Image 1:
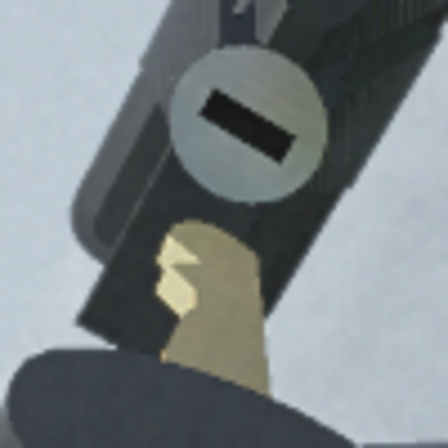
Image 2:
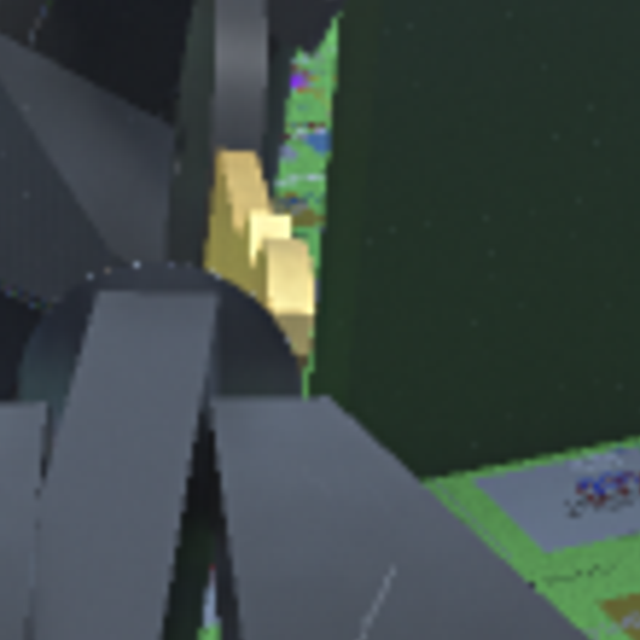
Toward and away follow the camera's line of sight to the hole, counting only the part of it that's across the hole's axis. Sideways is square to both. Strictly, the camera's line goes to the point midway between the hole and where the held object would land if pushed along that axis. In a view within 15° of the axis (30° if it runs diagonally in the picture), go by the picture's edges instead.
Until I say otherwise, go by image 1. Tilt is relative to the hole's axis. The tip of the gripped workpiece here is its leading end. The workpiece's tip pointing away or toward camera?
away
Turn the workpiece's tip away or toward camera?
toward
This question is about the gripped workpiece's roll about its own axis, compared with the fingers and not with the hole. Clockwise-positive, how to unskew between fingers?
-23°
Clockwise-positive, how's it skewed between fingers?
+23°
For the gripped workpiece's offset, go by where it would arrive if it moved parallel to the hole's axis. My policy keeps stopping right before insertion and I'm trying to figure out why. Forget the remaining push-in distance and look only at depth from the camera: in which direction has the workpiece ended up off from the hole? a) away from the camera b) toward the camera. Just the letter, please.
a
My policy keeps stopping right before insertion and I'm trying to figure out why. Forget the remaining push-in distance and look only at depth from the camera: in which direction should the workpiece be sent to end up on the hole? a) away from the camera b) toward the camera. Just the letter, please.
b
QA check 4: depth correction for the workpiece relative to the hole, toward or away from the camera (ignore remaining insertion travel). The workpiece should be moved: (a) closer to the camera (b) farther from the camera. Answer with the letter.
a
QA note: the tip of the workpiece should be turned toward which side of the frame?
Right
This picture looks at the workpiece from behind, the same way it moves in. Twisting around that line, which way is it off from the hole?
Counterclockwise.
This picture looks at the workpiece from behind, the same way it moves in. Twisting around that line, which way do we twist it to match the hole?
Clockwise.
